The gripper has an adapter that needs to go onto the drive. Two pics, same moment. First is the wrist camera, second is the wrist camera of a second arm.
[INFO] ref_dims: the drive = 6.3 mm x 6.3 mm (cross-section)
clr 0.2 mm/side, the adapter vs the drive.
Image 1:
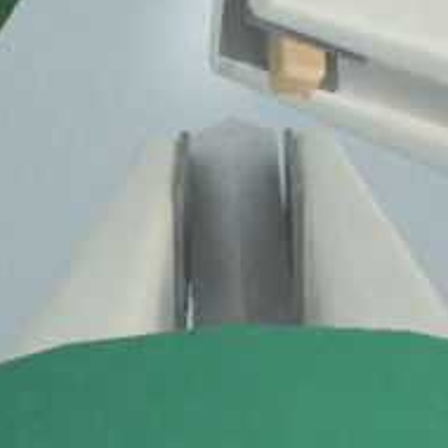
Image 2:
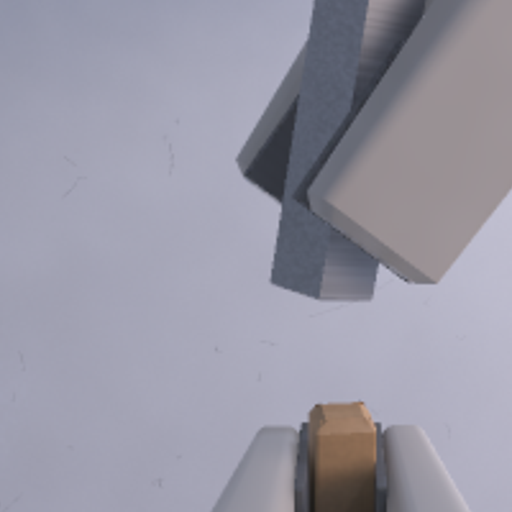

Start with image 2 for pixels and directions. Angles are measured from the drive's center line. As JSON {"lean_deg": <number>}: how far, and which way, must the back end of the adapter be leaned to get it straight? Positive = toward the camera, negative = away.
{"lean_deg": 2}
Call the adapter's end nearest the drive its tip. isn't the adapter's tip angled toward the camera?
yes
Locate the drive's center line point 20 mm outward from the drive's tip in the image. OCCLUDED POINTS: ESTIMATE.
(345, 223)
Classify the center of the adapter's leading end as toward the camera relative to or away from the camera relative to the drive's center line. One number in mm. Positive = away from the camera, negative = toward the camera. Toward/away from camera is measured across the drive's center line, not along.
9.0
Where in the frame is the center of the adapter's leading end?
(323, 286)
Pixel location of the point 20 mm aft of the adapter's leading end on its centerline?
(353, 104)
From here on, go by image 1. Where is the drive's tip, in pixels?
(297, 87)
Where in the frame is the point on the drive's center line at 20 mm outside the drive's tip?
(305, 218)
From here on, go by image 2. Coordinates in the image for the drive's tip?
(342, 410)
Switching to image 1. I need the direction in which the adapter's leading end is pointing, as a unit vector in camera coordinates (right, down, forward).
[-0.11, -0.64, 0.76]
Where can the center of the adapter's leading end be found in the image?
(232, 148)
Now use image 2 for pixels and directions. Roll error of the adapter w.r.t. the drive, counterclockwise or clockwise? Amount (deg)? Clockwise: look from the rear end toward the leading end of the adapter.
18° counterclockwise
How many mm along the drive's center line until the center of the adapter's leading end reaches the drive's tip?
10.8 mm
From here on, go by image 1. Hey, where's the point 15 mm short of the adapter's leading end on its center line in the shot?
(238, 246)
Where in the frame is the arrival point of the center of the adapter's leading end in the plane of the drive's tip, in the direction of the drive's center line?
(232, 80)
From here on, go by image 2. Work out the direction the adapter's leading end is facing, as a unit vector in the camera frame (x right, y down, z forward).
[-0.18, 0.96, 0.21]
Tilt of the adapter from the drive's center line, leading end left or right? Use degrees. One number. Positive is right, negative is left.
-9
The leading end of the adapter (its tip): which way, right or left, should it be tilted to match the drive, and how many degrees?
Right, 9°
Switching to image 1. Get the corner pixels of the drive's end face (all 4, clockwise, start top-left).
(286, 73), (322, 79), (308, 100), (273, 94)
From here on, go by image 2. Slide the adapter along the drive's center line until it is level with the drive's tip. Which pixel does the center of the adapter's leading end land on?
(322, 378)
